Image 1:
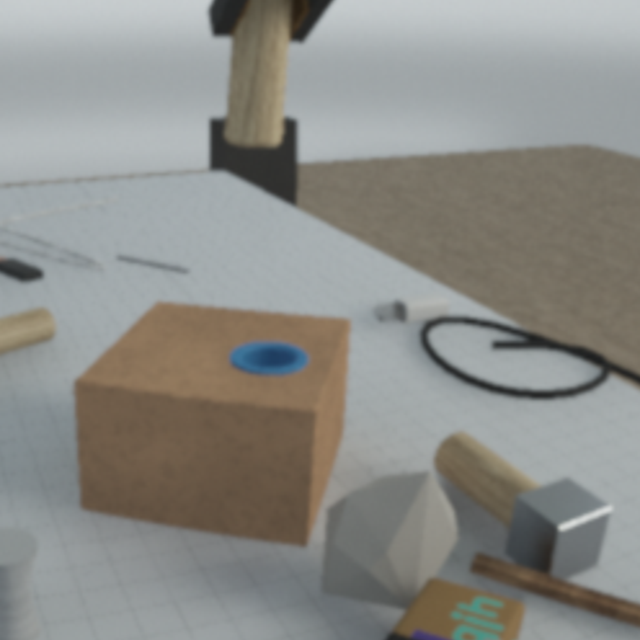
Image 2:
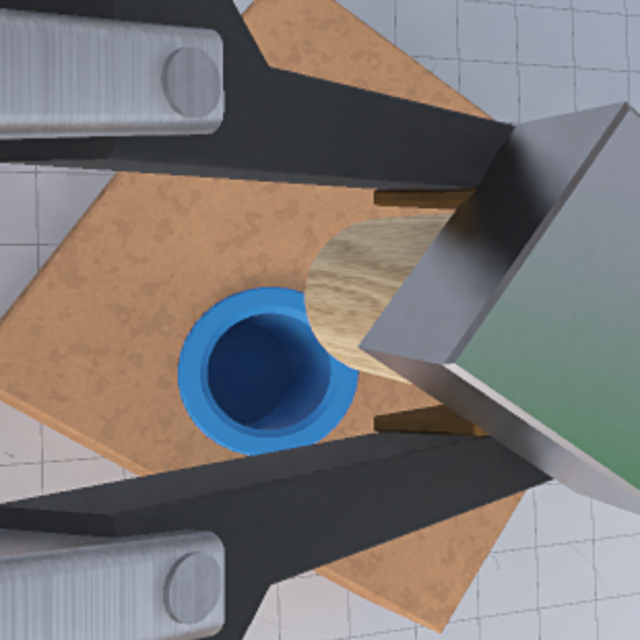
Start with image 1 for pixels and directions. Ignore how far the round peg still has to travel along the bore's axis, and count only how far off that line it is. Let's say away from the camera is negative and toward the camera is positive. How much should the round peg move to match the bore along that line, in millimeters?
-5.7 mm

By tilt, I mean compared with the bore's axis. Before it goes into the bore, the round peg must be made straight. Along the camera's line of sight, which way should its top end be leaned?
Toward the camera

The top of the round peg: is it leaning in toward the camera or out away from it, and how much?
Out away from the camera, 2 degrees

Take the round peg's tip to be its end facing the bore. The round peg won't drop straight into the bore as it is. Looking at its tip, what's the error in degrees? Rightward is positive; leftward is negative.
-4°

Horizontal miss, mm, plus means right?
-7.0 mm
